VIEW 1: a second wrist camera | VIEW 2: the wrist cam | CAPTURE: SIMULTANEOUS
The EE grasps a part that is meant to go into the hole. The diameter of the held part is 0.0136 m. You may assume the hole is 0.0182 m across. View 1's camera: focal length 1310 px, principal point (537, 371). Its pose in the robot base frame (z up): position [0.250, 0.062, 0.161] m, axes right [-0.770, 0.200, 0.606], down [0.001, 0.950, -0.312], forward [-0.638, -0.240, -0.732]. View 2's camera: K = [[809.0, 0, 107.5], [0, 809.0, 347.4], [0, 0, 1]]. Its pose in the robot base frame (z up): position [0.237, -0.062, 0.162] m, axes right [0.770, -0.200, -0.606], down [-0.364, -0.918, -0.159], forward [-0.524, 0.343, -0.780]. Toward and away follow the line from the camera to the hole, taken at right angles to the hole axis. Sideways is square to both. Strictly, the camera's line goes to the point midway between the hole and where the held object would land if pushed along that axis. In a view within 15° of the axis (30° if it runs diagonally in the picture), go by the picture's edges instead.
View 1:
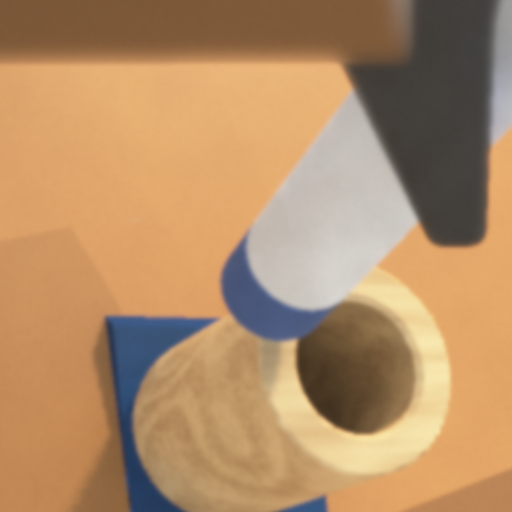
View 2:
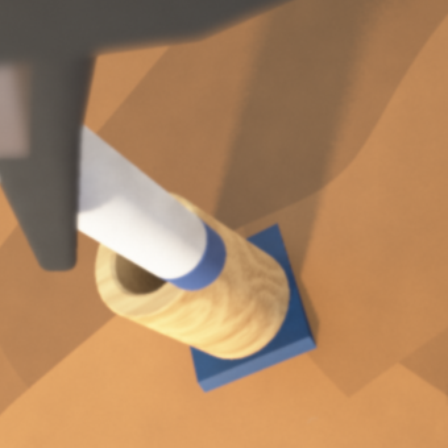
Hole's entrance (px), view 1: (360, 365)
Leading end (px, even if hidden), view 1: (271, 293)
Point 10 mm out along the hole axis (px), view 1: (402, 346)
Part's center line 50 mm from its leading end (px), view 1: (447, 87)
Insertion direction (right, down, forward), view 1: [-0.62, 0.24, 0.75]
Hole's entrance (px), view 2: (145, 253)
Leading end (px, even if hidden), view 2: (196, 259)
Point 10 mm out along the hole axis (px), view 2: (117, 238)
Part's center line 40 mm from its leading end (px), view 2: (98, 191)
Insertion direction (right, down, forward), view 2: [0.62, 0.23, 0.75]
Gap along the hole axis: 2 mm
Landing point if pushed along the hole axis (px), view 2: (202, 263)
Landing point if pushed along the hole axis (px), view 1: (263, 298)
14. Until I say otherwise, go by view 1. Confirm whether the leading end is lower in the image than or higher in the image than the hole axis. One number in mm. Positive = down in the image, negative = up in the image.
-13
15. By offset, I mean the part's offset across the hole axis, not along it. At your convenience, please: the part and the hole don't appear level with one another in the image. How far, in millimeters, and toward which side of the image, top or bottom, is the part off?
Toward the top, 13 mm
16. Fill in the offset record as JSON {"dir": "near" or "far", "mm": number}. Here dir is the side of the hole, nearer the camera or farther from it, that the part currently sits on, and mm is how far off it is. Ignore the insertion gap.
{"dir": "near", "mm": 8}
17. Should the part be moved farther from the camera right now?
Yes
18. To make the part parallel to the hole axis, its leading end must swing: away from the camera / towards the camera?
Towards
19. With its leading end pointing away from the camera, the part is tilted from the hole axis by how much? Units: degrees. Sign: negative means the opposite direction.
4
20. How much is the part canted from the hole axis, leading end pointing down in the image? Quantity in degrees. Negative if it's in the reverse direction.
9
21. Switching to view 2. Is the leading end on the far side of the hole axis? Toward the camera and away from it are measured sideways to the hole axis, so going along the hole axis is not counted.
No
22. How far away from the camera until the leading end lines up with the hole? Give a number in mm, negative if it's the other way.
15
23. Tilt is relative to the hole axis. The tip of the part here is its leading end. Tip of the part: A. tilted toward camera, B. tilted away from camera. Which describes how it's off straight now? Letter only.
B
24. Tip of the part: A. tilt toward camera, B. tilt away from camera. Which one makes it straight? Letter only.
A
